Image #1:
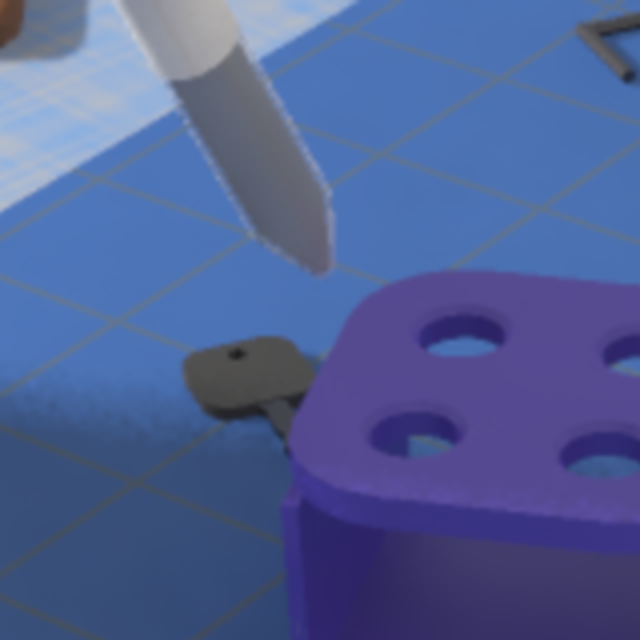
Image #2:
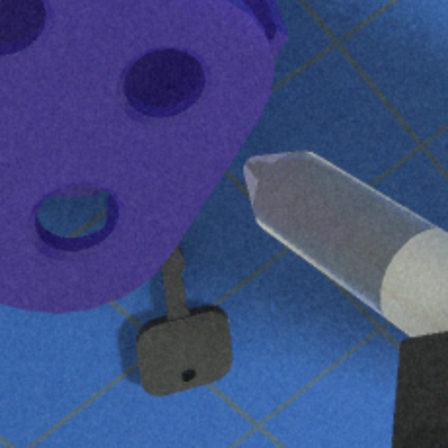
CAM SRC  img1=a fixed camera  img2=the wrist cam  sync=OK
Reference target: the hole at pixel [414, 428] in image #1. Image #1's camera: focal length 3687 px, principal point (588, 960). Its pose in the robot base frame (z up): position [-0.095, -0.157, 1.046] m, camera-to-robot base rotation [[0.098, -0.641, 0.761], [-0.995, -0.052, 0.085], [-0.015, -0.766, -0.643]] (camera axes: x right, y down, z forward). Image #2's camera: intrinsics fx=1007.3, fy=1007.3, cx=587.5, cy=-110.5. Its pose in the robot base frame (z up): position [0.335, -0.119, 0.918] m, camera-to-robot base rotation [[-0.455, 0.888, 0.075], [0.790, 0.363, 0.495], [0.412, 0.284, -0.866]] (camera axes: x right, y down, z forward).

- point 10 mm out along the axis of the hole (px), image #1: (411, 376)
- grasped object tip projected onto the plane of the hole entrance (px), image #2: (233, 87)

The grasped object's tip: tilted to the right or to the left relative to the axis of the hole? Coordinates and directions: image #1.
right

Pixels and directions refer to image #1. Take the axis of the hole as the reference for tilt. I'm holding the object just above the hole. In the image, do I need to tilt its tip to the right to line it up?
No
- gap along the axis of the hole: 30.9 mm
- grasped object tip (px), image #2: (252, 166)
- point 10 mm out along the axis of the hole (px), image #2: (167, 110)

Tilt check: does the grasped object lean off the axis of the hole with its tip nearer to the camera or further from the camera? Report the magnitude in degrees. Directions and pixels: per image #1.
11° further

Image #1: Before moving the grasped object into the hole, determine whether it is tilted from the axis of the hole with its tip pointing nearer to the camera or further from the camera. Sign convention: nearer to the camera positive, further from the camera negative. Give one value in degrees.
-11
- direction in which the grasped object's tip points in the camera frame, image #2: [-0.74, -0.16, 0.66]

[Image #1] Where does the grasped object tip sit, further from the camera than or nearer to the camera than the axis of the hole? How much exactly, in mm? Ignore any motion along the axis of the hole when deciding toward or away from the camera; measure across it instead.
1.3 mm nearer

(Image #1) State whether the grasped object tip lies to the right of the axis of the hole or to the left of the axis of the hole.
left

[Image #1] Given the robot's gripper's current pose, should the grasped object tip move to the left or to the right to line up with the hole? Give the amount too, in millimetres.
13.0 mm right
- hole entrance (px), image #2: (165, 86)
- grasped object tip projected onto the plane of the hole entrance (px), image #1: (335, 437)
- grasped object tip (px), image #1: (324, 271)
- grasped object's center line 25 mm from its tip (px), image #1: (258, 157)
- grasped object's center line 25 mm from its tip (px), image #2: (332, 218)

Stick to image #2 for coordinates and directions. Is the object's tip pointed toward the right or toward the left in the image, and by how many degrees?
Toward the left, 23°

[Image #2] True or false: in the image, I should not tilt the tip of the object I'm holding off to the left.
True

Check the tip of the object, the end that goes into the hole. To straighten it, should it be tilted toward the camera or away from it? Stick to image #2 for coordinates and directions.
Toward the camera

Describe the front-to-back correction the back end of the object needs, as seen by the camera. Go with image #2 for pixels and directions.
Leaning away from the camera
